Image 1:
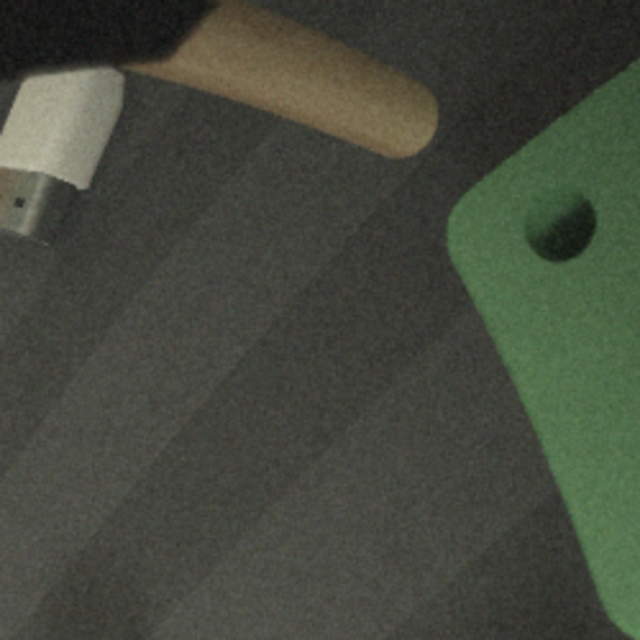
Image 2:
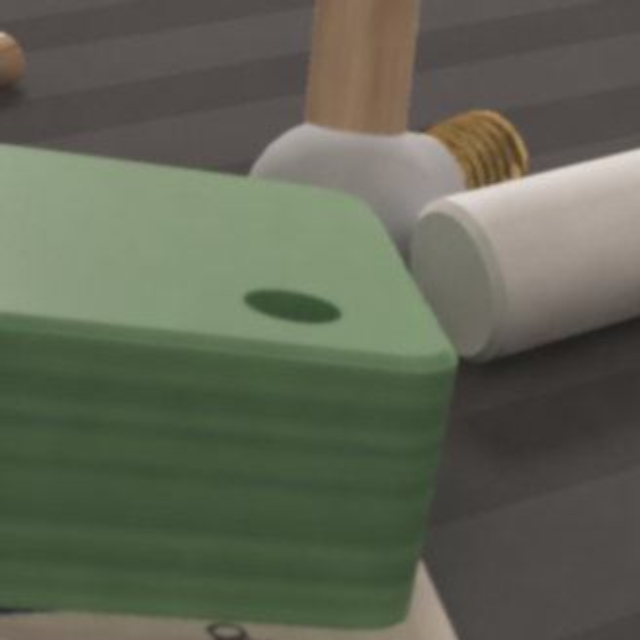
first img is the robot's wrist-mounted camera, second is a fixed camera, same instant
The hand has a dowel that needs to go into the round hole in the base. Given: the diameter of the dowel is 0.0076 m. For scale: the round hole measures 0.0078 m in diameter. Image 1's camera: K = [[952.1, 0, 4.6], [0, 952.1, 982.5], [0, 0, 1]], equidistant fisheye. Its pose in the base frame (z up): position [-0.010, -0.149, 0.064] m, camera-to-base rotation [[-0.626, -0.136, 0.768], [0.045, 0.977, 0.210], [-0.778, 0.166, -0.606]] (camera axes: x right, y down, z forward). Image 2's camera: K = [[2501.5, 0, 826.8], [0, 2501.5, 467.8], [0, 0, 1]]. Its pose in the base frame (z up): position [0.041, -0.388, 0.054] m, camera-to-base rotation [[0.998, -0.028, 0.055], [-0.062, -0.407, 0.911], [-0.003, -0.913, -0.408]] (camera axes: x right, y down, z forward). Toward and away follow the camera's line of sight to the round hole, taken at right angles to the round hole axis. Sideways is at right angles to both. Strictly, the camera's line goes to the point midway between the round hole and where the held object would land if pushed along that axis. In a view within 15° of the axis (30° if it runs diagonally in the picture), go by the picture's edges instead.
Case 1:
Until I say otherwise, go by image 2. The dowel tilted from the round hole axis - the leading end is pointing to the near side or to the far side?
near side

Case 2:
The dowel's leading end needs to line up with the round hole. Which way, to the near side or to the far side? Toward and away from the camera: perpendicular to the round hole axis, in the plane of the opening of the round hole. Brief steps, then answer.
Image 2: leading end at (354, 127), round hole at (292, 306)
Image 1: leading end at (399, 117), round hole at (559, 223)
Let g be the gap along the axis, d the offset away from image 2's camera, and s the offset to the right in image 2
s ≈ 2.4 mm
In image 2 it looks 14.2 mm out along the axis: 0.95 g + 0.3 d = 14.2
In image 1 it looks 14.8 mm out along the axis: 0.61 g - 0.64 d + 0.47 s = 14.8
Solving: g = 16.7 mm, d = -5.5 mm
So: far side

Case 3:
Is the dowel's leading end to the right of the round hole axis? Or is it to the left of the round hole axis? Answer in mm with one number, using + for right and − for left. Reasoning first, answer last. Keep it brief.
Leading end at (354, 127), round hole at (292, 306)
Gap along the axis ≈ 16.6 mm
Pushed straight in, it lands at (319, 333)
Its miss has a component of 30.7 px right
Scale that way ≈ 12.98 px/mm
Offset = 30.7 / 12.98 = 2.4 mm
So: 2.4

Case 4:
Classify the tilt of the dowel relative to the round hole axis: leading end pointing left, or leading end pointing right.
right
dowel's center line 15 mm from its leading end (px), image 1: (268, 61)
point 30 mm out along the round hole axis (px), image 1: (311, 93)
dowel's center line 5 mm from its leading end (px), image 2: (361, 61)
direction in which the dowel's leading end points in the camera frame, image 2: [-0.15, 0.96, 0.22]
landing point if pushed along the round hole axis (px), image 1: (521, 185)

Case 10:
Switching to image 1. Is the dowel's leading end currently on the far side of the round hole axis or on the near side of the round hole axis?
far side

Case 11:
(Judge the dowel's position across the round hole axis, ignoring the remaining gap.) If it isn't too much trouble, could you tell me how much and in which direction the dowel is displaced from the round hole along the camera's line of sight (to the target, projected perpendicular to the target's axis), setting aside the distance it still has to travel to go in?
5.9 mm away from the camera
